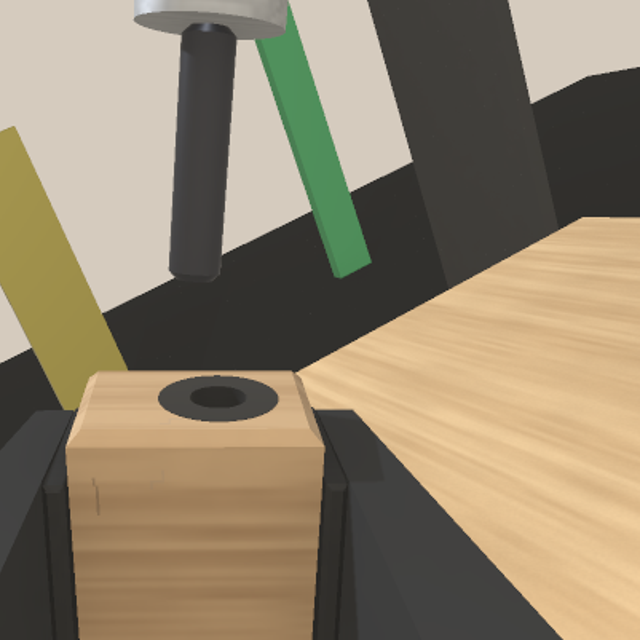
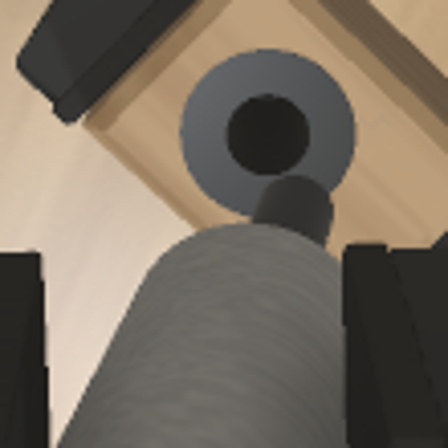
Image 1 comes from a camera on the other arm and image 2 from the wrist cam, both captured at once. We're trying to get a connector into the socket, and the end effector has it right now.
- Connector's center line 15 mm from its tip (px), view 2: (259, 314)
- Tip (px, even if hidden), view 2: (297, 208)
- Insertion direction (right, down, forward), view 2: [0.02, -0.27, 0.96]
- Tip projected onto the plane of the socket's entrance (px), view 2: (294, 156)
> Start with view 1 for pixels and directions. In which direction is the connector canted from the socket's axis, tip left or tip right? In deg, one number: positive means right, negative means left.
-3.7
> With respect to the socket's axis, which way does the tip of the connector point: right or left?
Left
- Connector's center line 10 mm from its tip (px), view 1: (202, 144)
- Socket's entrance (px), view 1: (218, 397)
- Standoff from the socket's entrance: 9.9 mm
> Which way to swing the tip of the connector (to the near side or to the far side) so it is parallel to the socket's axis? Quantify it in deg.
6.3° to the far side
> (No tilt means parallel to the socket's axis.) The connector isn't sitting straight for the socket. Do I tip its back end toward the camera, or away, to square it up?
Toward
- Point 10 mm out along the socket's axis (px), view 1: (219, 278)
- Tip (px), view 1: (193, 279)
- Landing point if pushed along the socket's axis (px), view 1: (194, 398)
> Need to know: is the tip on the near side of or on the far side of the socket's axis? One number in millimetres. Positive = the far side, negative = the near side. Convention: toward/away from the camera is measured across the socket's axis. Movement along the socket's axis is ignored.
-0.2
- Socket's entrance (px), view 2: (268, 135)
